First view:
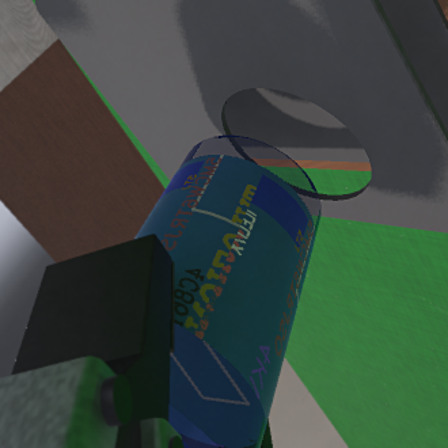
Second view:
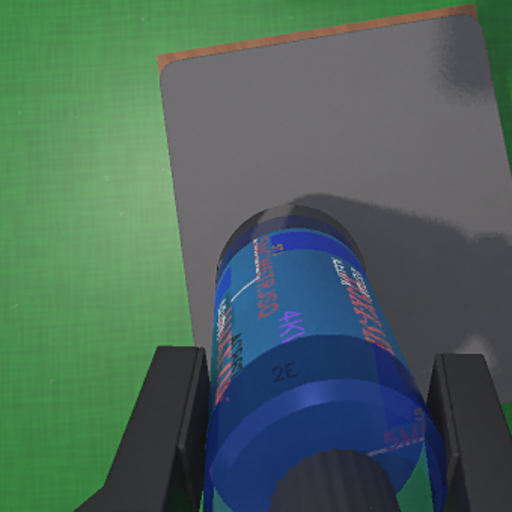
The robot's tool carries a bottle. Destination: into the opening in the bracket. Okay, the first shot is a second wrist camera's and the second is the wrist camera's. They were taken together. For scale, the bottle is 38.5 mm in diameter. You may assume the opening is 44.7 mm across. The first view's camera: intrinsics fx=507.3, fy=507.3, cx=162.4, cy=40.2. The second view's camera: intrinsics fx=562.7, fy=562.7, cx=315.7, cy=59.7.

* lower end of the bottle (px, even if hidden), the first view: (250, 188)
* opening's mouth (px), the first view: (290, 146)
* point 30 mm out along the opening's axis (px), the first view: (242, 233)
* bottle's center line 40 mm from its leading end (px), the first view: (193, 317)
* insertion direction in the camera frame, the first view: [0.55, -0.61, 0.57]
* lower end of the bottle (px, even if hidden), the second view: (288, 281)
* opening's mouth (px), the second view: (291, 282)
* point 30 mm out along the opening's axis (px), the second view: (283, 317)
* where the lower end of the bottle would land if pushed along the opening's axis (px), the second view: (292, 265)
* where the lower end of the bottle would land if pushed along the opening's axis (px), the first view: (276, 144)
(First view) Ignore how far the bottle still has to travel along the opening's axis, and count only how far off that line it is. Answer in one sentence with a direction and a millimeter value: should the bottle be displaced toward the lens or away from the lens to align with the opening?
It should be displaced 2.6 mm toward the lens.
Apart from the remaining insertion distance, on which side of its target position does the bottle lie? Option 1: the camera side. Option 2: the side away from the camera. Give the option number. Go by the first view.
2
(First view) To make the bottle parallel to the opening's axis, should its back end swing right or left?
left
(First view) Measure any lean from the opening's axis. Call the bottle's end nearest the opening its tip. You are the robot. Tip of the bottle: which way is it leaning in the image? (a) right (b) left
b
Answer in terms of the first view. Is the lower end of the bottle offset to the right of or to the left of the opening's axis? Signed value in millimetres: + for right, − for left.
-3.9
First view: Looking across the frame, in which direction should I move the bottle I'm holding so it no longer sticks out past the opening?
To the right.
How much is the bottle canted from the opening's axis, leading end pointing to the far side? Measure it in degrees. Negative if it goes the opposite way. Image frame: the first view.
+15
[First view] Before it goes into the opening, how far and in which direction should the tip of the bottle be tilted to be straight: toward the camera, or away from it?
15° toward the camera
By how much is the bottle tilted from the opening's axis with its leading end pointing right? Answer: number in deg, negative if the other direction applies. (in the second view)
-9
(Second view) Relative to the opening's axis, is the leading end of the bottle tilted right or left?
left
